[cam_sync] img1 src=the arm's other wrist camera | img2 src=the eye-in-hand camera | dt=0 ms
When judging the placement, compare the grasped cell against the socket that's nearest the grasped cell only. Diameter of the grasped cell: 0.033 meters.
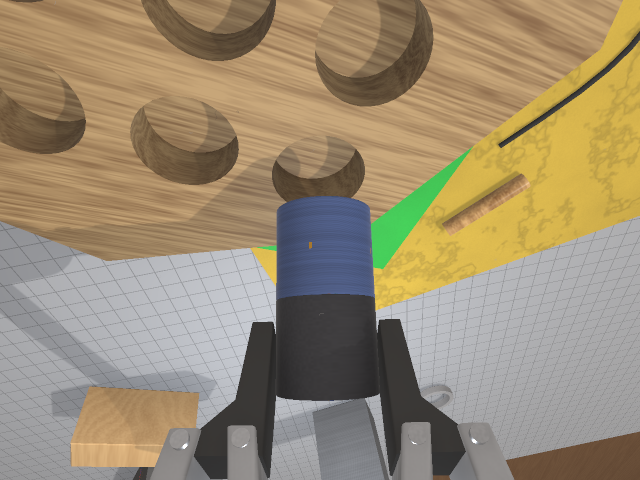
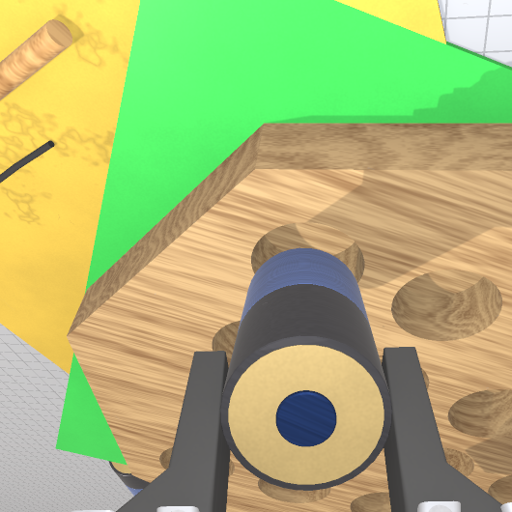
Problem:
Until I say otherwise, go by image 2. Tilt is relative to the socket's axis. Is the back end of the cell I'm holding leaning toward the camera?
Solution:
Yes.
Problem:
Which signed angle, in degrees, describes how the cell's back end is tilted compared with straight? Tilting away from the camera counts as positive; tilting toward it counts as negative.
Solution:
-28°
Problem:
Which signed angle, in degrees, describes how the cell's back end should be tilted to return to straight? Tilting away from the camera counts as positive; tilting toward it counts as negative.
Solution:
+28°
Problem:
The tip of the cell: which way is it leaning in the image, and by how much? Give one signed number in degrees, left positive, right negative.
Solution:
2°
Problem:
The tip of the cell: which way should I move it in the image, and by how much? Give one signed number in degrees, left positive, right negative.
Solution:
-2°
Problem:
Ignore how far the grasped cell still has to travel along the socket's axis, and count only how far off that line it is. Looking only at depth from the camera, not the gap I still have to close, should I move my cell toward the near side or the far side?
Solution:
Toward the far side.
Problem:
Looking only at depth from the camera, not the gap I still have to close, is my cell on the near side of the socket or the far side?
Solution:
It's on the near side.
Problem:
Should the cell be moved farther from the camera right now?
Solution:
Yes
